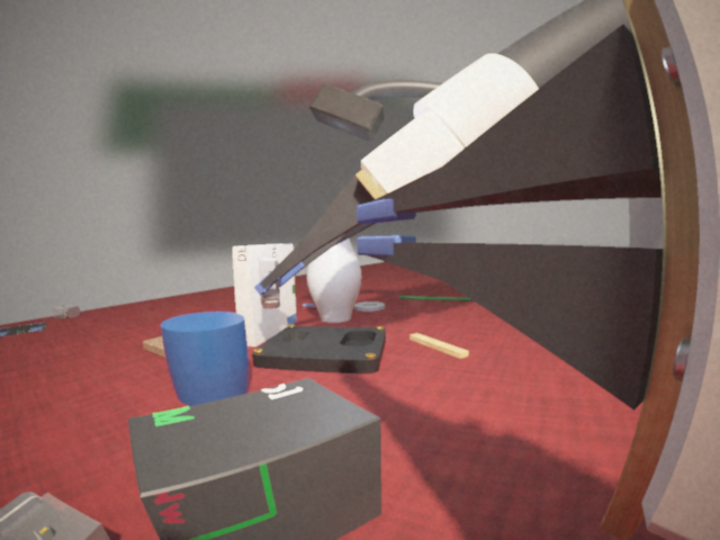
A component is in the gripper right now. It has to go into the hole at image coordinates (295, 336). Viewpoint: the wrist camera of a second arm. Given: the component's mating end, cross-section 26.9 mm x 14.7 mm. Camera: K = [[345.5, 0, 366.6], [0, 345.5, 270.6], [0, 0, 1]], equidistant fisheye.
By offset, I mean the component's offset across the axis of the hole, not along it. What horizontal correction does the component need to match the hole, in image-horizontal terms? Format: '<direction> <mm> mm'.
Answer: right 19.1 mm
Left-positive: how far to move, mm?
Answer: -19.1 mm
